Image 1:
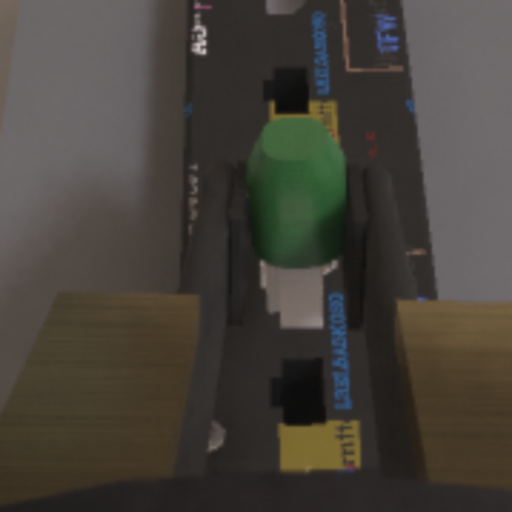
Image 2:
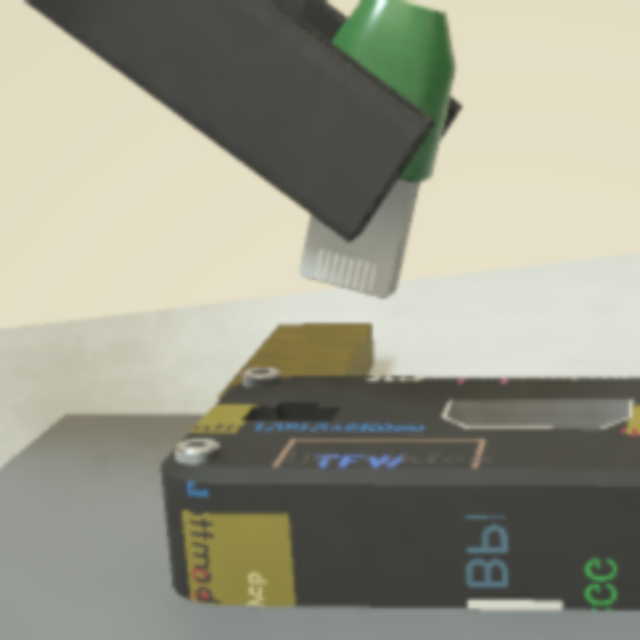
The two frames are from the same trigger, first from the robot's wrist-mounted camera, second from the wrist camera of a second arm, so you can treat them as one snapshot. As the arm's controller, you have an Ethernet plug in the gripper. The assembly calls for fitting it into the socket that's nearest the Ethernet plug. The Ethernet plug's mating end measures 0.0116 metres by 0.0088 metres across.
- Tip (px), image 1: (302,301)
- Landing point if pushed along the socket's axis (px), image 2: (355,413)
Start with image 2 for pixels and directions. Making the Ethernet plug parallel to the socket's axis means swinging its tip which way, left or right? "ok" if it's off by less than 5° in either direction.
Right
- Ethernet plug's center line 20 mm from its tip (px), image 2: (380,126)
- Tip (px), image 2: (347,284)
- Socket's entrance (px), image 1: (303,391)
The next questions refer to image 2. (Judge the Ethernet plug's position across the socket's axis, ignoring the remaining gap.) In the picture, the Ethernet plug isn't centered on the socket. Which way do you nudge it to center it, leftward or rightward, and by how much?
Leftward, 8.3 mm
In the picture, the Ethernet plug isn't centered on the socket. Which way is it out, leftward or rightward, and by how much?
Rightward, 8.3 mm
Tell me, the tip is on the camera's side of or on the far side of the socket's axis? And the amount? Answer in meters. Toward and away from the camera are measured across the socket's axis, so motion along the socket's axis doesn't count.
0.0014 m to the camera's side
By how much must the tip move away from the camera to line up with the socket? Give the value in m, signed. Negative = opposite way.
0.0014
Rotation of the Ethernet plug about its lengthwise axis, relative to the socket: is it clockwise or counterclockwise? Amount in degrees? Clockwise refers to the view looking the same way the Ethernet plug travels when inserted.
3° clockwise
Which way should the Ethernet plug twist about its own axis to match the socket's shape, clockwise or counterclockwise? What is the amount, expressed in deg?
3° counterclockwise
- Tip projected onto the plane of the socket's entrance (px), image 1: (300,345)
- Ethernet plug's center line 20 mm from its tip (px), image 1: (298,212)
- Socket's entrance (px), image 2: (291,413)
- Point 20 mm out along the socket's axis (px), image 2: (280,261)
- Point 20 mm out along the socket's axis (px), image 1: (307,341)
